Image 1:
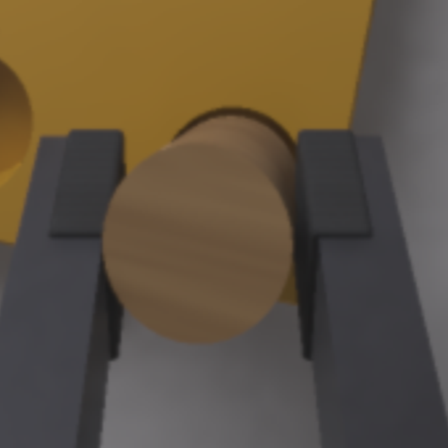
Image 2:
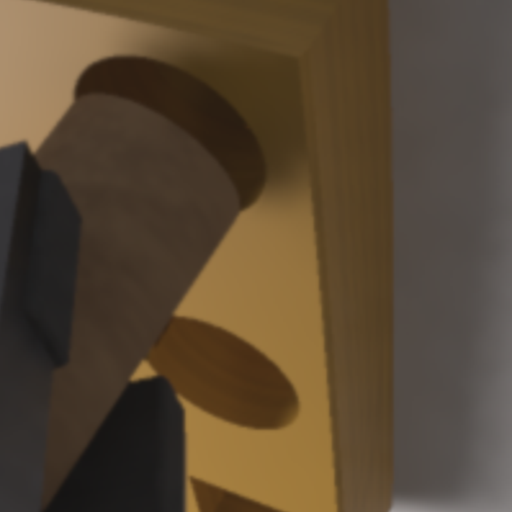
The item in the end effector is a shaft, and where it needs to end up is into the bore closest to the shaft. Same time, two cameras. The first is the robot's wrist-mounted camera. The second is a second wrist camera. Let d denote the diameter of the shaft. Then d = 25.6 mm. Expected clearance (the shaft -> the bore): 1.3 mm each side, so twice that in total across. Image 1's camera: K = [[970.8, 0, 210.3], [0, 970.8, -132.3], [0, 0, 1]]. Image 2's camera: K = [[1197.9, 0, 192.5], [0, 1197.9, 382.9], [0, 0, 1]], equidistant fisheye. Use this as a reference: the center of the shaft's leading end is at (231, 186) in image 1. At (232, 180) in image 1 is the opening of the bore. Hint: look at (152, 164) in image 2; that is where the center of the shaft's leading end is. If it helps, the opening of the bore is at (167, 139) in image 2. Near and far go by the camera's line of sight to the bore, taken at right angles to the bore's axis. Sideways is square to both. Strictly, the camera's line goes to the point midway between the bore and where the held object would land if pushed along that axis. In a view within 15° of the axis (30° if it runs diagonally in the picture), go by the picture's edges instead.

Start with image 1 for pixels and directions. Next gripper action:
Swing the shaft's tail end 6° right and 7° down in the image, pivoting on its leading end. Then slide it straight in.
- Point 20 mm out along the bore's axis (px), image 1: (235, 210)
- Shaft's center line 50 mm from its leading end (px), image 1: (199, 237)
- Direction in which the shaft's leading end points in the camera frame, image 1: [0.11, 0.18, 0.98]
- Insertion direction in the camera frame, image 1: [0.00, 0.06, 1.00]
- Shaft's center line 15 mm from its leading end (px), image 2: (87, 254)
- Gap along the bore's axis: 4.3 mm
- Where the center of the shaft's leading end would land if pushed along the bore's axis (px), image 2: (168, 141)
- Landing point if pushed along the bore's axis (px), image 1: (231, 180)
